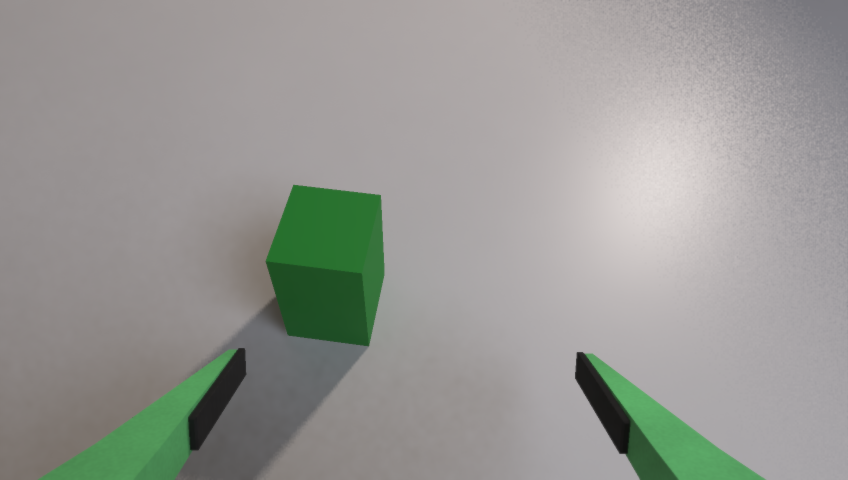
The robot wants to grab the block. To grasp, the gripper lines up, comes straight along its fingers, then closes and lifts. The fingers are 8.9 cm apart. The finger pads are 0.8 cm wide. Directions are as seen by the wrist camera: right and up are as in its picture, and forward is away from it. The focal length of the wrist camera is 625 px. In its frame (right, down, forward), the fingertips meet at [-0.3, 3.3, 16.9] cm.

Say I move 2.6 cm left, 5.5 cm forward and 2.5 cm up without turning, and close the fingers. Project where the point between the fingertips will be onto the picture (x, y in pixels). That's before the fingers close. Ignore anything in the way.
[341, 262]

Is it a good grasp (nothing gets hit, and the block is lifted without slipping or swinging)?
Yes.
